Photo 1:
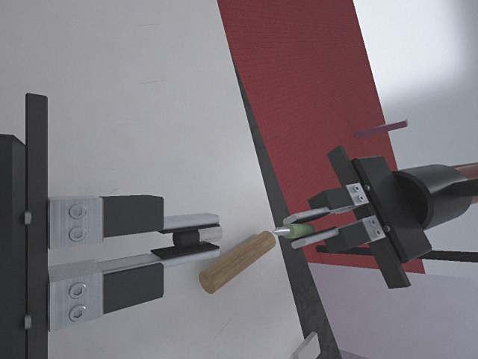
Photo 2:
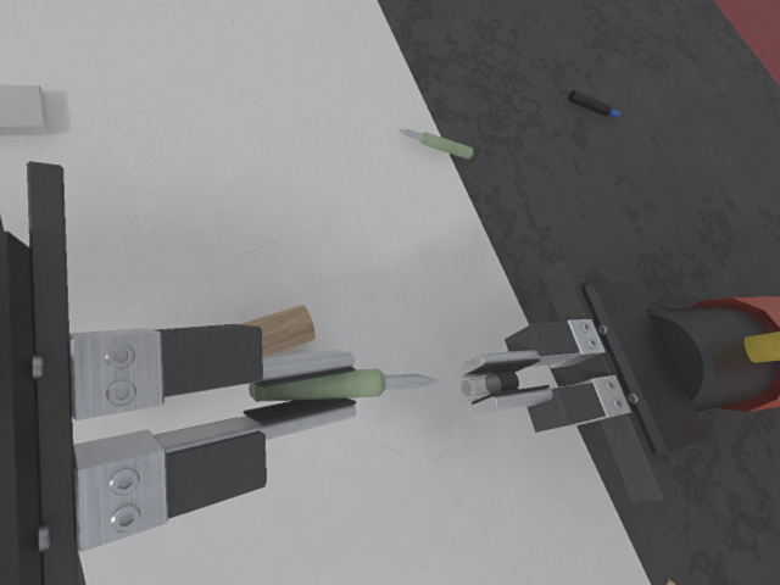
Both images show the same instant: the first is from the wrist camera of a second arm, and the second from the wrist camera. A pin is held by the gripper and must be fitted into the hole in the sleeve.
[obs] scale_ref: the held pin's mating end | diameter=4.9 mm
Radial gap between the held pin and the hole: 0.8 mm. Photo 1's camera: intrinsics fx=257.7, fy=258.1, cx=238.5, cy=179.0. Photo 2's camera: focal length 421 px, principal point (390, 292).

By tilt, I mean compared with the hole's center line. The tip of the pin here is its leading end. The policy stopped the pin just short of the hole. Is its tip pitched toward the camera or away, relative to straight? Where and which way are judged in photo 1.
Its tip is pitched toward the camera.
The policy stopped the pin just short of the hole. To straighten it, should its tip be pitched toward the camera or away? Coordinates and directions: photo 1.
Its tip should be pitched away from the camera.
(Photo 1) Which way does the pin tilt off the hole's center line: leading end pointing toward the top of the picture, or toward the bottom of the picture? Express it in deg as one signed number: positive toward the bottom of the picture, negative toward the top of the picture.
-4
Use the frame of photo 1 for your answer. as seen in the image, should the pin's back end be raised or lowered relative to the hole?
it should be raised.
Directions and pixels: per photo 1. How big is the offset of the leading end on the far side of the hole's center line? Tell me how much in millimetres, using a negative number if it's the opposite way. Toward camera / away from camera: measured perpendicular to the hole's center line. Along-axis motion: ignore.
-17.3
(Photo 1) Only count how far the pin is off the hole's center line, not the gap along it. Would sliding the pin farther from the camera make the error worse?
No
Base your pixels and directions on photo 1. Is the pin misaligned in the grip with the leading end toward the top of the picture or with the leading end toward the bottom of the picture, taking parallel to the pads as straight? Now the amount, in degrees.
2 degrees up
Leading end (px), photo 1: (272, 231)
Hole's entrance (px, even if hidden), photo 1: (217, 231)
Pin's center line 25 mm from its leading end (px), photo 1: (290, 230)
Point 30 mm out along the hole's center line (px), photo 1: (257, 224)
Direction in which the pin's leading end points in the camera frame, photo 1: [-0.57, -0.14, -0.81]
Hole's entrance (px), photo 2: (466, 388)
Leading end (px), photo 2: (437, 380)
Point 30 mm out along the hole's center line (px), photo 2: (402, 398)
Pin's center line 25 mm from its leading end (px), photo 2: (365, 383)
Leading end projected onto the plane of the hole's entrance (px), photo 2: (493, 372)
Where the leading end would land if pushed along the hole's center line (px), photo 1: (237, 239)
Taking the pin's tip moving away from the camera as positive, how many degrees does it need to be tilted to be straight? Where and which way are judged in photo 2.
18°
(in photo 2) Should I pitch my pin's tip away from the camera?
Yes.
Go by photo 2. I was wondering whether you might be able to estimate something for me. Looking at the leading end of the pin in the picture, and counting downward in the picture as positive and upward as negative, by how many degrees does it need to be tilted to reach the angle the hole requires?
-6°
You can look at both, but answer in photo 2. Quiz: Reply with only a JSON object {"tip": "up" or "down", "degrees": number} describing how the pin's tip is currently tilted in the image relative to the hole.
{"tip": "down", "degrees": 6}
